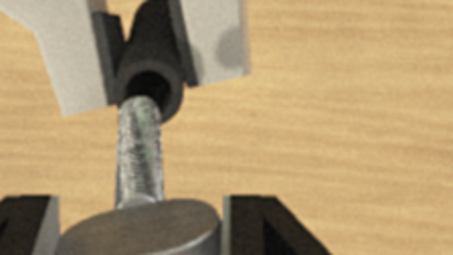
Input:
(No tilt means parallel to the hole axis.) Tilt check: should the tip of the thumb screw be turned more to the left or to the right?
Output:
right
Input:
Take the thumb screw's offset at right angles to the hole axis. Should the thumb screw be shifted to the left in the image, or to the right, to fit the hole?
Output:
It should be shifted to the right.
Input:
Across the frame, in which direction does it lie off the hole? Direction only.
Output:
left
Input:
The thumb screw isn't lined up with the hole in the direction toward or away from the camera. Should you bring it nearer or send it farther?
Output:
Farther
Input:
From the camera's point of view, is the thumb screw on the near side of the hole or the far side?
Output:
The near side.
